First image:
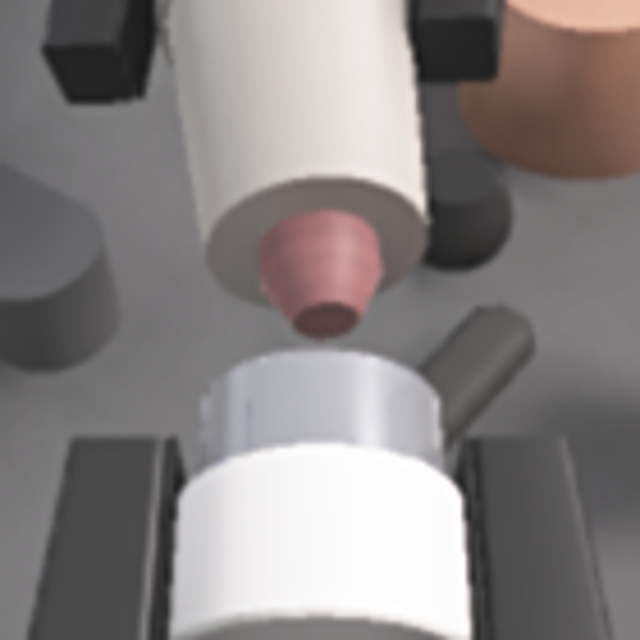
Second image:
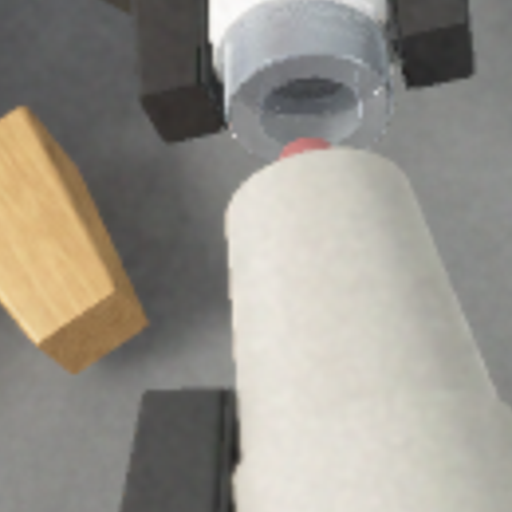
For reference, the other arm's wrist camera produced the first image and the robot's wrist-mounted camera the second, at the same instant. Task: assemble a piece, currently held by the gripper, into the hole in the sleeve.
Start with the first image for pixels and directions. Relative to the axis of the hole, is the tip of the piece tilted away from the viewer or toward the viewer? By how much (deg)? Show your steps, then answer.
Tip at (326, 321)
30 mm back along its center line: (298, 99)
If it were straight, that would be at (325, 92)
The difference has a component of 5.7 px away from the viewer
At about 6.08 px/mm, that's 5.7 / 6.08 = 0.9 mm
Its back end leans asin(0.9 / 30) = 2° that way, so its tip points toward the viewer
Answer: toward, 2°

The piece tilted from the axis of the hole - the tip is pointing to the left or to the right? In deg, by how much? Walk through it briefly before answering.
Tip at (326, 321)
30 mm back along its center line: (298, 99)
If it were straight, that would be at (325, 92)
The difference has a component of 27.6 px to the left
At about 8.92 px/mm, that's 27.6 / 8.92 = 3.1 mm
Its back end leans asin(3.1 / 30) = 6° that way, so its tip points to the right
Answer: right, 6°

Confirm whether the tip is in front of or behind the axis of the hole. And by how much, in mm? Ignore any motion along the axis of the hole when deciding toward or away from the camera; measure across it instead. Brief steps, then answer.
The first image: tip at (326, 321), hole at (319, 407)
The second image: tip at (306, 154), hole at (311, 114)
Let g be the gap along the axis, d the offset away from the first image's camera, and s the offset to the right in the first image
s ≈ 0.6 mm
In the first image it looks 8.4 mm out along the axis: 0.89 g - 0.46 d = 8.4
In the second image it looks 4.9 mm out along the axis: 0.74 g + 0.66 d + 0.13 s = 4.9
Solving: g = 8.4 mm, d = -2.1 mm
Answer: in front, 2.1 mm

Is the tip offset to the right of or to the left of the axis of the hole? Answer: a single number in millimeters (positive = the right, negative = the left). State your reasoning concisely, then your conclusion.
Tip at (326, 321), hole at (319, 407)
Gap along the axis ≈ 8.4 mm
Pushed straight in, it lands at (326, 397)
Its miss has a component of 6.8 px to the right
Scale that way ≈ 10.57 px/mm
Offset = 6.8 / 10.57 = 0.6 mm
Answer: 0.6

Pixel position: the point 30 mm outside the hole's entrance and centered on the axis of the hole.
(319, 162)

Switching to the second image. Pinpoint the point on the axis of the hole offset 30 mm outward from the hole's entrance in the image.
(329, 306)

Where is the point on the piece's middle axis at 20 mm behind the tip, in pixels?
(337, 285)

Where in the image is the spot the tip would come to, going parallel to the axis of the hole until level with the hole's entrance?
(302, 105)

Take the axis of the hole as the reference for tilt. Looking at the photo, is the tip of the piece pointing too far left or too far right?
It's pointing too far left.

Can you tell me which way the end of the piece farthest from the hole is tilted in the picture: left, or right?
Right

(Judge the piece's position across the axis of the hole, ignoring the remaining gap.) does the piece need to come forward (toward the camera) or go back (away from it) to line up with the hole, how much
back, 1.9 mm

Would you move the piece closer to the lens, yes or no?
No
